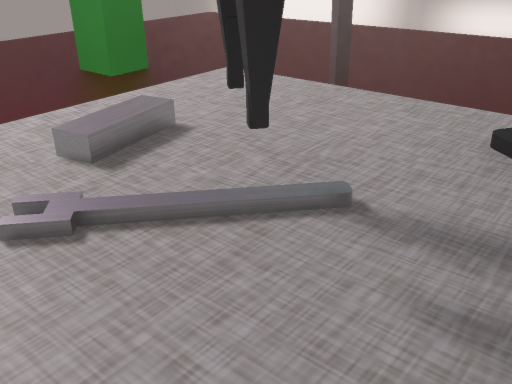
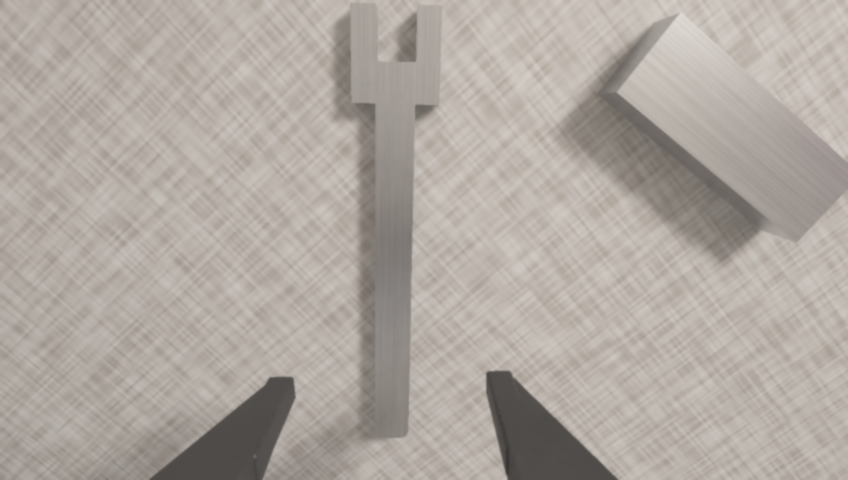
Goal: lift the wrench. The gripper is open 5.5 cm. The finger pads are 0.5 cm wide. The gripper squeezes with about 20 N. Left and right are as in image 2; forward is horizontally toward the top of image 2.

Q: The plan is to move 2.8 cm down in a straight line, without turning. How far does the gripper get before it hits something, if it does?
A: All the way
